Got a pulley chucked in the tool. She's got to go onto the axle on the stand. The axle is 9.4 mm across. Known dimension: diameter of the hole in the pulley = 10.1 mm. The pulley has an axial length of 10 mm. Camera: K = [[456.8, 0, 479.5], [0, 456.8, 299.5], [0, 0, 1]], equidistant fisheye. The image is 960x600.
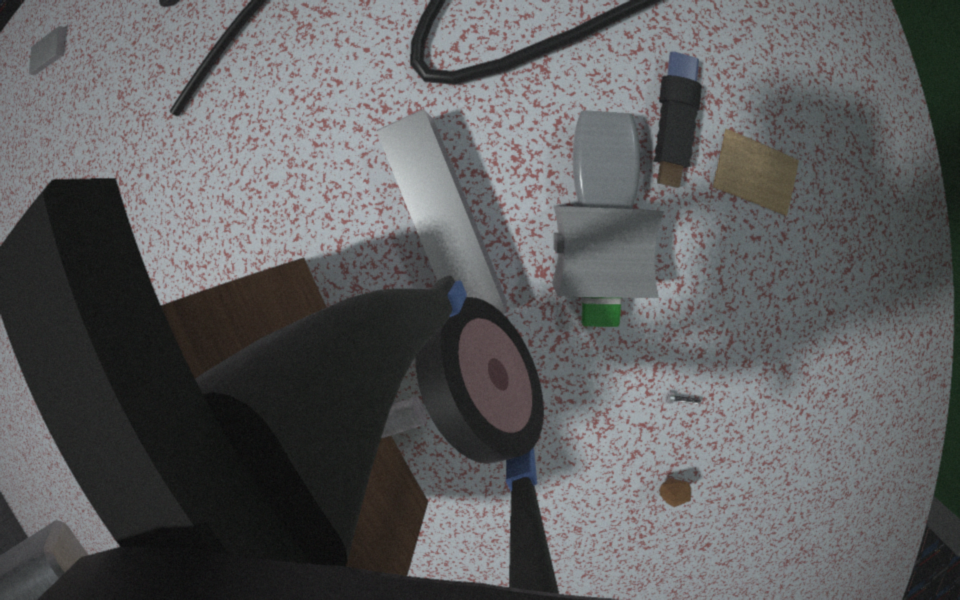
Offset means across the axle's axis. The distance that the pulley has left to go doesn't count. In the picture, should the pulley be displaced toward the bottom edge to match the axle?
Yes
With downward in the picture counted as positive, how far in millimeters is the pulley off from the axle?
-2 mm
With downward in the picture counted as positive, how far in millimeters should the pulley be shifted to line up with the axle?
+2 mm
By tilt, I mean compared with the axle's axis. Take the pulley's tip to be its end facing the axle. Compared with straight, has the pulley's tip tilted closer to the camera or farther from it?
Farther from the camera.
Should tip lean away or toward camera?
toward
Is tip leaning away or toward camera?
away
